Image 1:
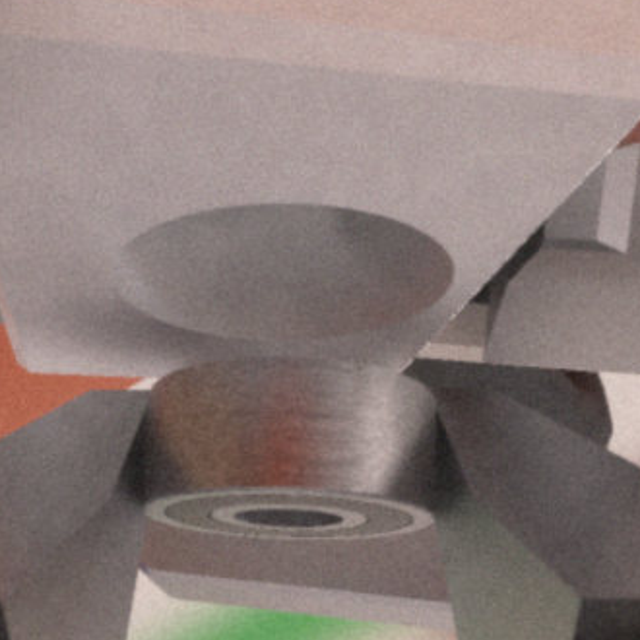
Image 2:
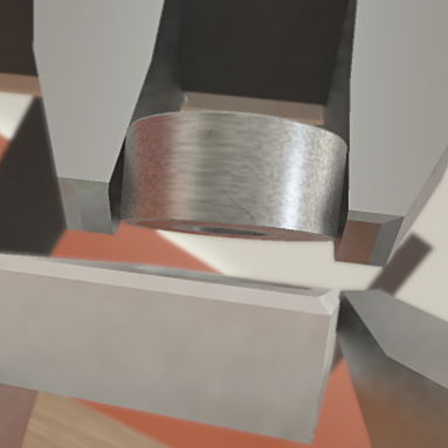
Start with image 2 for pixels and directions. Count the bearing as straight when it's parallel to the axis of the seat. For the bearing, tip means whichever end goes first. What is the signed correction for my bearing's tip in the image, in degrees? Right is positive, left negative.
-2°

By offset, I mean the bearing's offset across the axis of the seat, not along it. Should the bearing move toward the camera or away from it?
away

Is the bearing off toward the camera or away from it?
toward

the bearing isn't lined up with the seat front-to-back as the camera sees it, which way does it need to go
back, away from the camera
